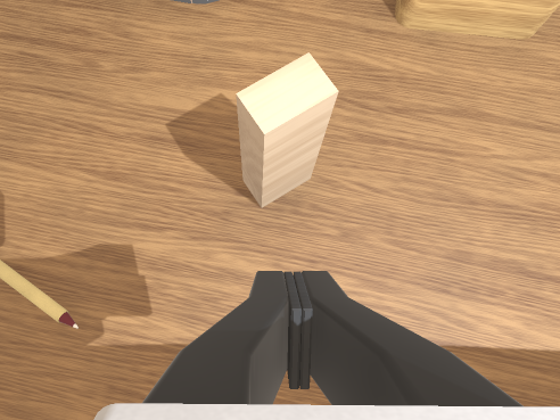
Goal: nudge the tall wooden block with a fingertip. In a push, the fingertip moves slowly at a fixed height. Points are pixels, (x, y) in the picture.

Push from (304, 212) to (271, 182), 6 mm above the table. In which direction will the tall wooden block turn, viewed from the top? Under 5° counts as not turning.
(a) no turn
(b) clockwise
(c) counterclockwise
b
